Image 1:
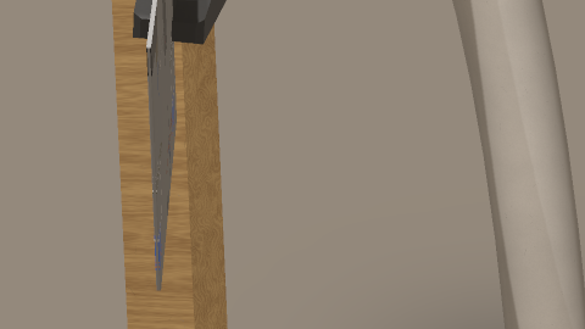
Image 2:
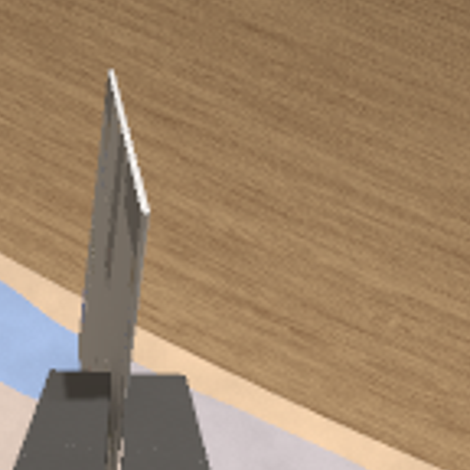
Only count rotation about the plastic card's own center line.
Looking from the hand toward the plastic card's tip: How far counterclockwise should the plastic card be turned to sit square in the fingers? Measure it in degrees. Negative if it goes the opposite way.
4
